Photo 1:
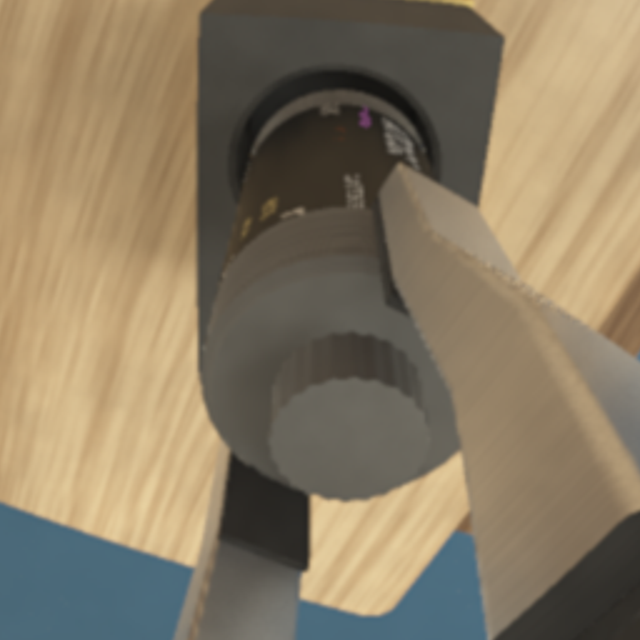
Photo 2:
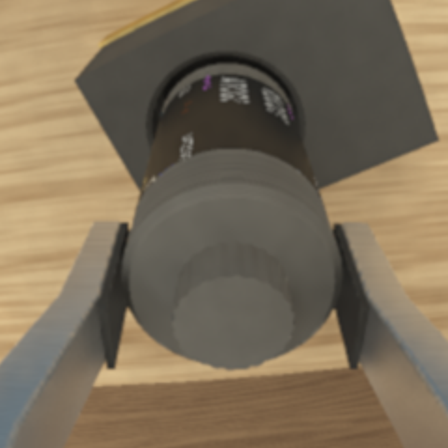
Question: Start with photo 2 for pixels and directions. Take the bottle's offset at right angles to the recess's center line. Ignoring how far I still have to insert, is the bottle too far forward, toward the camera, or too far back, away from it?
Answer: It's too far forward.
